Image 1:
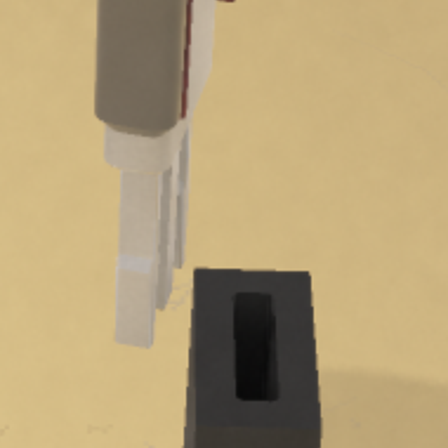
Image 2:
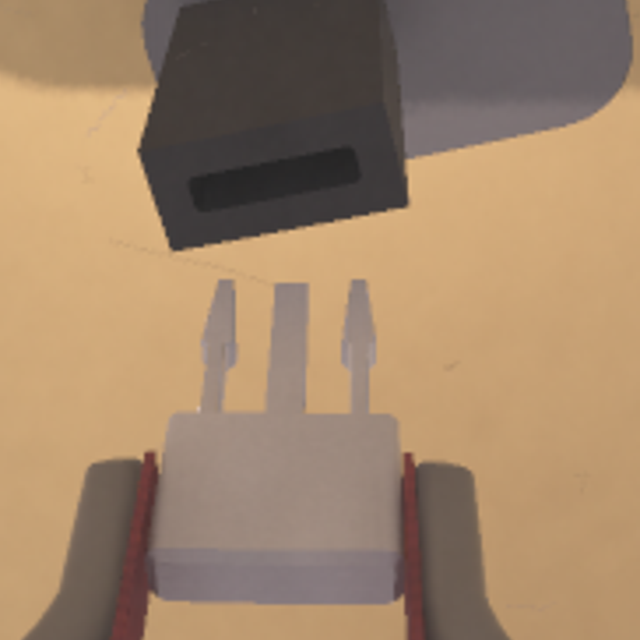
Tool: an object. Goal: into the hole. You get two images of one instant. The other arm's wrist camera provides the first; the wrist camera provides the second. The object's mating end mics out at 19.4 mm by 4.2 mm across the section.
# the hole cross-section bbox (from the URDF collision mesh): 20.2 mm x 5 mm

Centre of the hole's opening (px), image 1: (255, 345)
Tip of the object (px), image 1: (150, 300)
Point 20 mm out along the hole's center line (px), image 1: (266, 205)
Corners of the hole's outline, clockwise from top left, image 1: (232, 291), (274, 293), (279, 401), (235, 400)
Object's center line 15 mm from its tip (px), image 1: (155, 193)
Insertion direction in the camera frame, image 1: [-0.09, 0.80, 0.60]
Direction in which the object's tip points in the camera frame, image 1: [-0.09, 0.80, 0.60]
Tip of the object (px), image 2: (292, 294)
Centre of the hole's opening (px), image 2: (274, 180)
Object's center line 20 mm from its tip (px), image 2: (285, 402)
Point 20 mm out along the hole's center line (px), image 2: (264, 276)
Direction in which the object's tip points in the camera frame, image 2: [0.00, -0.40, 0.92]
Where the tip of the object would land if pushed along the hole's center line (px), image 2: (294, 267)
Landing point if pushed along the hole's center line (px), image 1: (148, 338)

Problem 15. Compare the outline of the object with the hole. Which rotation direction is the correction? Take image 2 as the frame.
Counterclockwise

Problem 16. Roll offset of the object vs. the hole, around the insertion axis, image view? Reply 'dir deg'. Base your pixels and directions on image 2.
cw 13

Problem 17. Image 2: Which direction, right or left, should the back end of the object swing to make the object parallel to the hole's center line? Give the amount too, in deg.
0°

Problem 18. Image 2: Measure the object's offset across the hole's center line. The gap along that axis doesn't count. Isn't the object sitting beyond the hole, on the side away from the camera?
Yes

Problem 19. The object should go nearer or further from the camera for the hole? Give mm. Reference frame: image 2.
Nearer, 12 mm.

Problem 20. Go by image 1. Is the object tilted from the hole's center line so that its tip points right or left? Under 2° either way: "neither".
neither
